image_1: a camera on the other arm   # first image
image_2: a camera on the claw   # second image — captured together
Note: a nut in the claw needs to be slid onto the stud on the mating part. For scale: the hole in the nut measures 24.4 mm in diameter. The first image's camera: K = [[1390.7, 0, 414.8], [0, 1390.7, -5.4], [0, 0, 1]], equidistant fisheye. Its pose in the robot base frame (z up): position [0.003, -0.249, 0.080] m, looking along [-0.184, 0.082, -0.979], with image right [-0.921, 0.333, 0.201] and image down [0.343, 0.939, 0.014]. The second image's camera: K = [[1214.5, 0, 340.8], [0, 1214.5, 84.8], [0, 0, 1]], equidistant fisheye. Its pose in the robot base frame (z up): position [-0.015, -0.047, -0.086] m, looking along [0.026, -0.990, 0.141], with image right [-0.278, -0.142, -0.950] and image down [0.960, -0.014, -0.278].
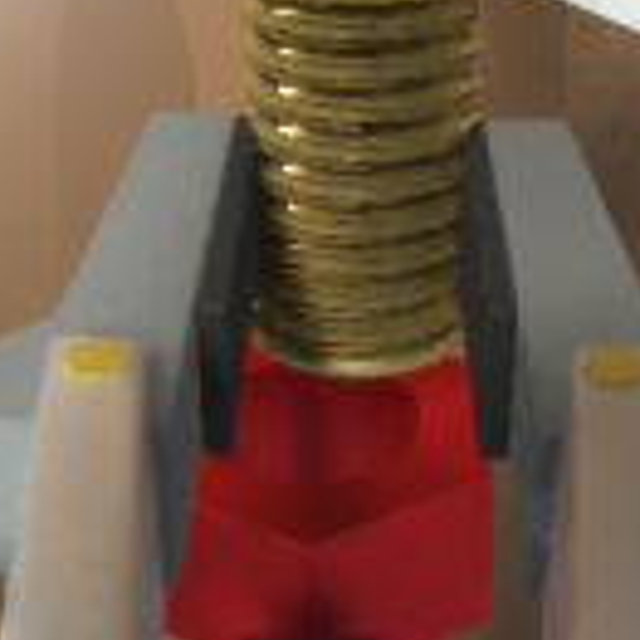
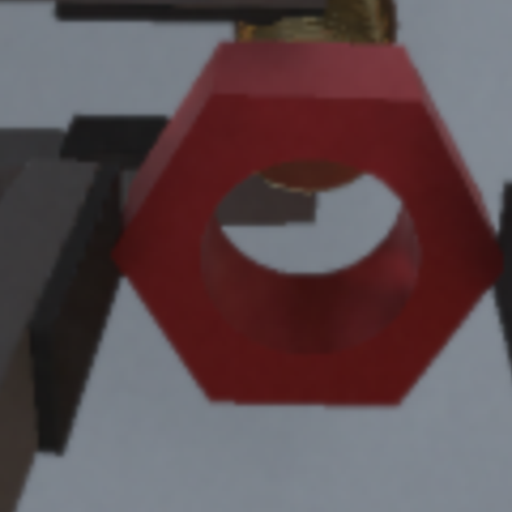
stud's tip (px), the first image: (355,326)
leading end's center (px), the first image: (308,417)
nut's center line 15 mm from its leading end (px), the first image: (314,524)
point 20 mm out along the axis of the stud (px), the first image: (354,482)
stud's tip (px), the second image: (309,117)
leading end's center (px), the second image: (306,188)
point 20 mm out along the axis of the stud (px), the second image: (306,181)
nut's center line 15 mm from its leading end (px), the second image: (309,240)
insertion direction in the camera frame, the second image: [0.00, -0.35, 0.94]
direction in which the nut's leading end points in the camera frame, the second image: [-0.04, -0.32, 0.95]
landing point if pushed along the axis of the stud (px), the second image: (308,151)
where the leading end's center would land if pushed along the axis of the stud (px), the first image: (308,324)

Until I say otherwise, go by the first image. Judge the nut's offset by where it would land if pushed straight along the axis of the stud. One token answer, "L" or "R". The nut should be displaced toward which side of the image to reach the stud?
R

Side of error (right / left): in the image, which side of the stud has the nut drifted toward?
Left

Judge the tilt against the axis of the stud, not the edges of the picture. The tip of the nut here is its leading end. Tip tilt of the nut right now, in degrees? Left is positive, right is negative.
+2°

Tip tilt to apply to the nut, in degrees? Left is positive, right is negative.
-2°

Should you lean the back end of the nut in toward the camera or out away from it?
toward

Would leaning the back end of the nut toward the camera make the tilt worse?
No
